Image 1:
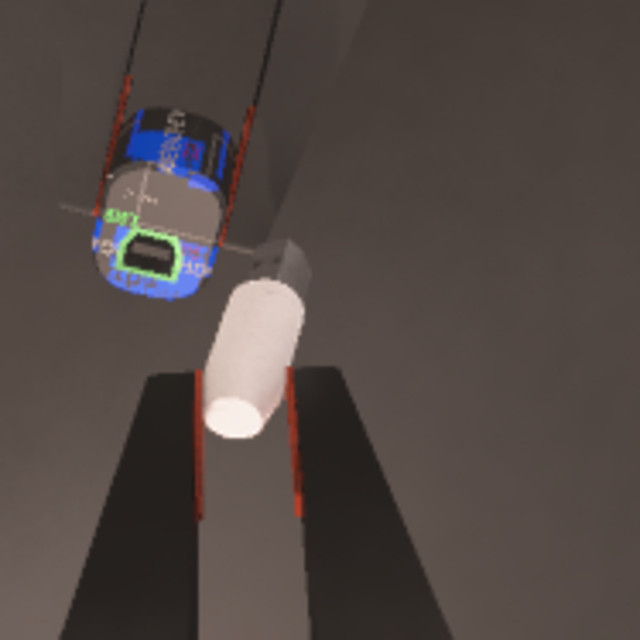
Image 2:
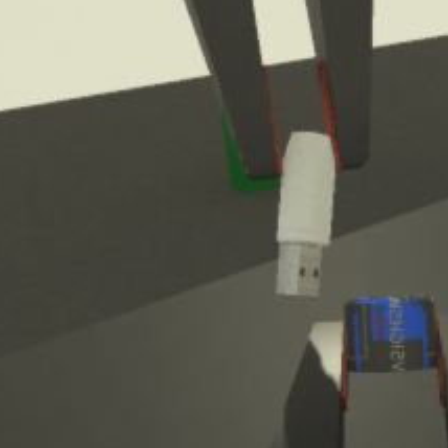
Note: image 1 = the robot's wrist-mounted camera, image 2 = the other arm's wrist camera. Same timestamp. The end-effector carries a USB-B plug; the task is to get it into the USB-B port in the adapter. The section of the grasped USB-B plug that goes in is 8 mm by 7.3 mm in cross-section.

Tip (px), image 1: [282, 257]
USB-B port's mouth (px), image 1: [150, 254]
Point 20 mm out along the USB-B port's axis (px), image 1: [131, 338]
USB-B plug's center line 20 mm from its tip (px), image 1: [256, 339]
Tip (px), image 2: [299, 296]
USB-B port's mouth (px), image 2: [391, 296]
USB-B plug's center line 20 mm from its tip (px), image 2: [305, 209]
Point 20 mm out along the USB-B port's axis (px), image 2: [387, 213]
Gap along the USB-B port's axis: 1.1 mm
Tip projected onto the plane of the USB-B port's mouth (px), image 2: [299, 301]
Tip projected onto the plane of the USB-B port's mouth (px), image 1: [282, 253]

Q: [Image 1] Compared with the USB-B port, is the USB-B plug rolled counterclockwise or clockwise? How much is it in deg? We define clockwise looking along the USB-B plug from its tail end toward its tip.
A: Counterclockwise, 37°

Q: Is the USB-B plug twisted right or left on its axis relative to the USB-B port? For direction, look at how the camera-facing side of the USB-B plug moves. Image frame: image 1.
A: Left

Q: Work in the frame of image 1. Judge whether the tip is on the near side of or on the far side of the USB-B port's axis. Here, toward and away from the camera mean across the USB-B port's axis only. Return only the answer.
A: Near side

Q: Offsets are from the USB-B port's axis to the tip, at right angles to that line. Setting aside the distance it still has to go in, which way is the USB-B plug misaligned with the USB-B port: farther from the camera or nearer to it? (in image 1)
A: Nearer

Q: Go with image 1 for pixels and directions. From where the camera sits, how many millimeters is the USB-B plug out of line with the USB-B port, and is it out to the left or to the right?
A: 21.7 mm, to the right

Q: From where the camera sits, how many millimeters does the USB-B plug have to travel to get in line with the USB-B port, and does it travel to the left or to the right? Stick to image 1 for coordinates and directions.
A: 21.7 mm, to the left

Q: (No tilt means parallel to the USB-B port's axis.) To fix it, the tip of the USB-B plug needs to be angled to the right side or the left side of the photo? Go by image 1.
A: It needs to be angled to the left side.

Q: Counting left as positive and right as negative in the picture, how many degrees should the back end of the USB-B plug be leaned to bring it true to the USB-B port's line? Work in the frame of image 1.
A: -7°

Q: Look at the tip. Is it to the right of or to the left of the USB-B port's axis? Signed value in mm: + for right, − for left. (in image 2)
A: -21.5

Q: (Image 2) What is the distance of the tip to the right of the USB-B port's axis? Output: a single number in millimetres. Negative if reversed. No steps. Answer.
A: -21.5
